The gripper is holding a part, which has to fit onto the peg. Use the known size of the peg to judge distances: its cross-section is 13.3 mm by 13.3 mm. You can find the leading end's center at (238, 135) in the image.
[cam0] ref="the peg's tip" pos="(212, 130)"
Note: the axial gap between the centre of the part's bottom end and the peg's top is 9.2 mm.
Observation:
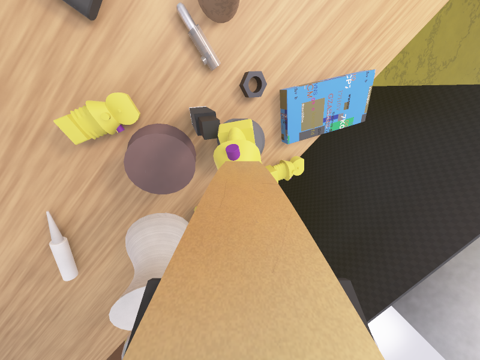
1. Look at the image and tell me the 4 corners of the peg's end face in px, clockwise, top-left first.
(201, 121), (219, 119), (221, 137), (204, 139)

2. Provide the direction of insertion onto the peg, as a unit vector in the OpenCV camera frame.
[-0.31, -0.45, 0.84]

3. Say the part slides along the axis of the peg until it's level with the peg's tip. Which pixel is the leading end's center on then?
(234, 133)

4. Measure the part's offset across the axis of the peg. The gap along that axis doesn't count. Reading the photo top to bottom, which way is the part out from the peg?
Toward the bottom

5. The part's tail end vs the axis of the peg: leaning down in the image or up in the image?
down

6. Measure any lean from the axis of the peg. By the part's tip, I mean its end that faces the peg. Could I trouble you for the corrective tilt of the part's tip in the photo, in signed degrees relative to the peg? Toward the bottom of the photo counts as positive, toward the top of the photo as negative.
+19°

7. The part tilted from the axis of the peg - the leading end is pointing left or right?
right

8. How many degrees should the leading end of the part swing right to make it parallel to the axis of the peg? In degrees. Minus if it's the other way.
-17

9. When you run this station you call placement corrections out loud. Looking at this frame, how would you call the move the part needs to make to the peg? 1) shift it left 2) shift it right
1

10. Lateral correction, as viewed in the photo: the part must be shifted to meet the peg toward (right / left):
Left

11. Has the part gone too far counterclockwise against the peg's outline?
Yes

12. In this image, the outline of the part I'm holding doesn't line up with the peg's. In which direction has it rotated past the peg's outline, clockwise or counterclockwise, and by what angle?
Counterclockwise, 11°.

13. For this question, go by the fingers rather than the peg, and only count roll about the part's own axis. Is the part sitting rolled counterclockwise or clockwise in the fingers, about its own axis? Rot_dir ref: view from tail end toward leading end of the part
counterclockwise

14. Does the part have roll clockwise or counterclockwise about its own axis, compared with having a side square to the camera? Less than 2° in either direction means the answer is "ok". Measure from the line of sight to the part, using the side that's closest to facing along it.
counterclockwise
